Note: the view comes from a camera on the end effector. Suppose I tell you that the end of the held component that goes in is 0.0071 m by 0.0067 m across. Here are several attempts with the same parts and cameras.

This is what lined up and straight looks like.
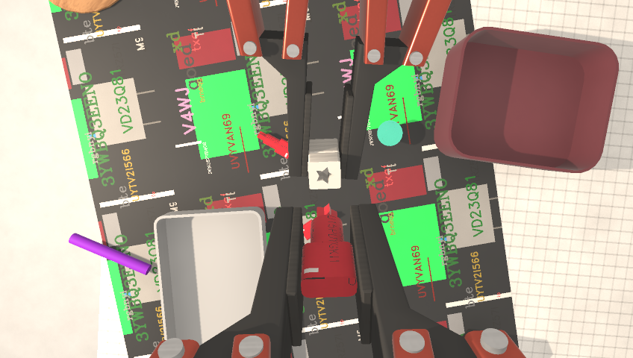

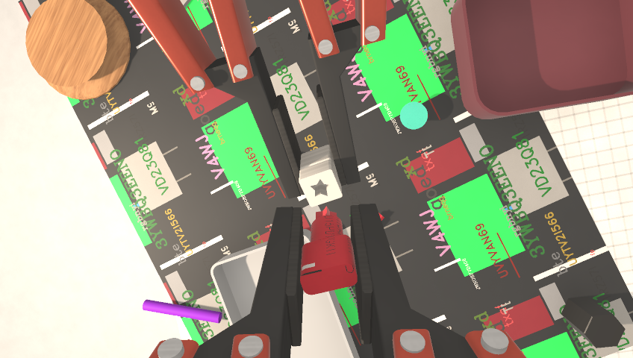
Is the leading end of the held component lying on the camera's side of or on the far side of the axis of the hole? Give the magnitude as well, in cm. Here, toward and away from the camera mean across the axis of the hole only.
0.42 cm to the far side
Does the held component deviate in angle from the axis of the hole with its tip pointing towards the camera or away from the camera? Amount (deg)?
5° away
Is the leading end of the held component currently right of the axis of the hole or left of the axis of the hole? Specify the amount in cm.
0.16 cm right
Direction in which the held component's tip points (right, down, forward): [0.00, -0.39, 0.92]
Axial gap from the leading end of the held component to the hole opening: 1.12 cm

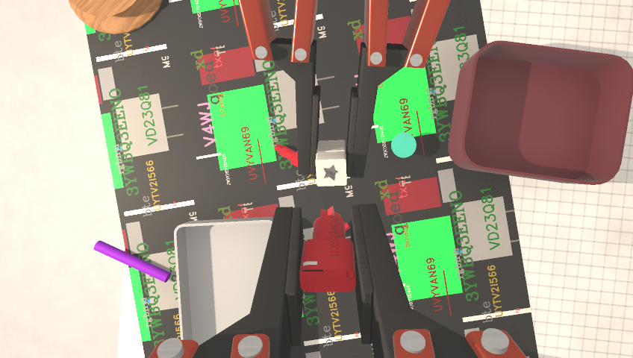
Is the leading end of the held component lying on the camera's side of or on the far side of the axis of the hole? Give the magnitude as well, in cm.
0.00 cm
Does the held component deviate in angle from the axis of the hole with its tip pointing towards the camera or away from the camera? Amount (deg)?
2° away
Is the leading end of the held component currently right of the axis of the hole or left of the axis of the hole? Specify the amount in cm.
0.00 cm
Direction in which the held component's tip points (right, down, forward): [0.05, -0.40, 0.91]
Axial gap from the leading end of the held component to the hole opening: 3.37 cm

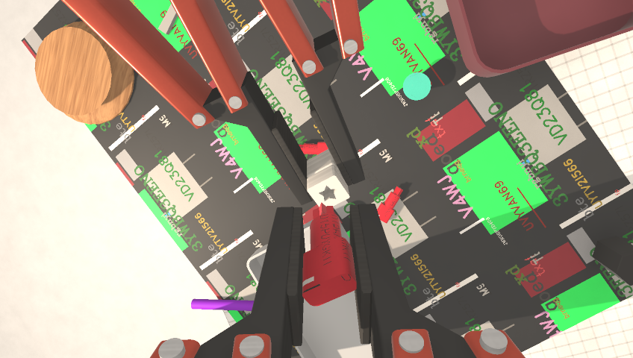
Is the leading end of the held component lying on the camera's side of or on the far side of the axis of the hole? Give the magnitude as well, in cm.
0.61 cm to the camera's side
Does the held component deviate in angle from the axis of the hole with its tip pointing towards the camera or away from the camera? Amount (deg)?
0°
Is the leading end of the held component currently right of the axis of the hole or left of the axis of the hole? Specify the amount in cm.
0.23 cm left
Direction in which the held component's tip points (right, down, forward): [-0.03, -0.53, 0.85]
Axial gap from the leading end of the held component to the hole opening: 1.87 cm

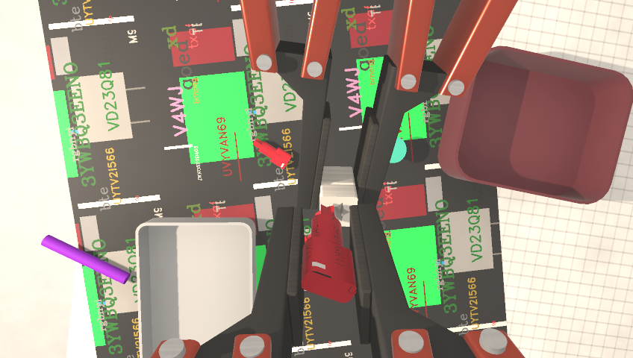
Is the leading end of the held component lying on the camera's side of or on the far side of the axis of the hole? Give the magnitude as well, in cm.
0.16 cm to the camera's side
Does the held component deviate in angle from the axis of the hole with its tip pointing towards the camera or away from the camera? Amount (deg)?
0°
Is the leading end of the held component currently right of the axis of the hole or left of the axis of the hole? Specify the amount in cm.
0.43 cm left
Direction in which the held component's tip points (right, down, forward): [0.00, -0.49, 0.87]
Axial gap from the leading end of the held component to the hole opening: 0.19 cm
